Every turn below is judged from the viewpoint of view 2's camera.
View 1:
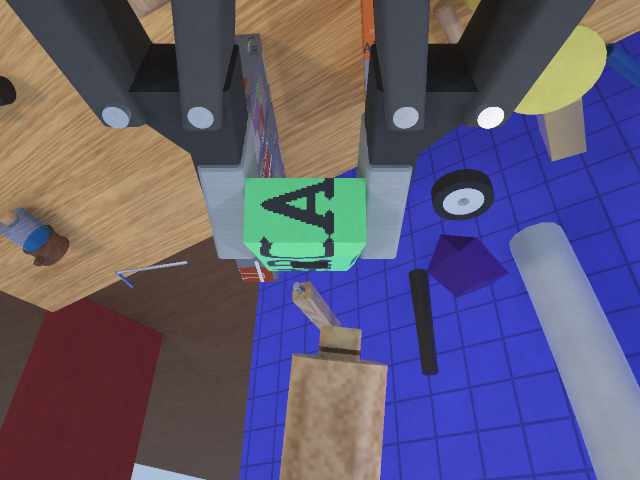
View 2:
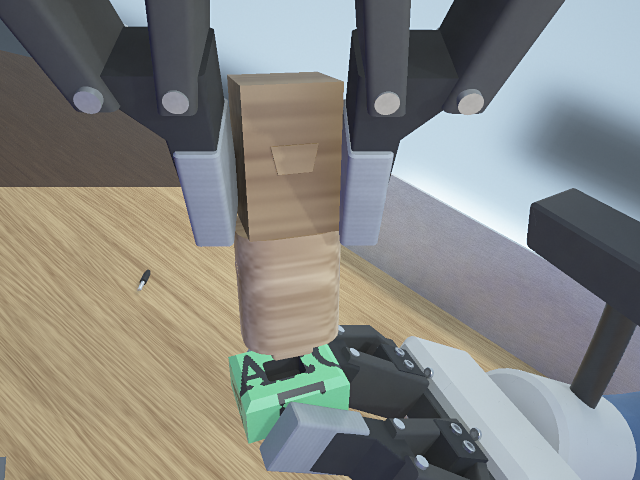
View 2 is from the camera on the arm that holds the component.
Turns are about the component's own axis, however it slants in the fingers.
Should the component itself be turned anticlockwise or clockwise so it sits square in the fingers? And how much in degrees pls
Clockwise, 15 degrees
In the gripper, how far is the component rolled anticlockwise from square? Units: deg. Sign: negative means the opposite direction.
15
